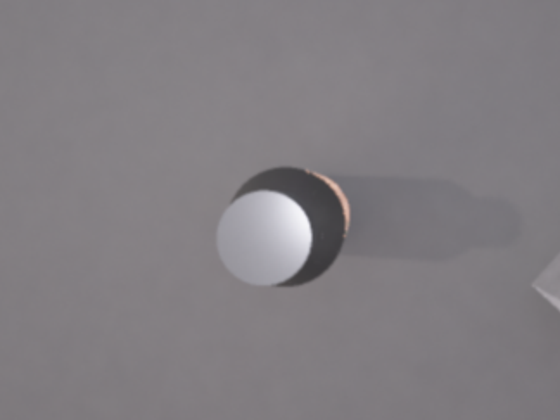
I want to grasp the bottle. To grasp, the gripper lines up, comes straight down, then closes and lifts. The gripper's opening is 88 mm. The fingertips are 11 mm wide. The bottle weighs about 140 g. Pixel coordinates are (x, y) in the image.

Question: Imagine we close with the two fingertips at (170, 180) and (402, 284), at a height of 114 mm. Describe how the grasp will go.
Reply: It's held firmly, and lifts cleanly.
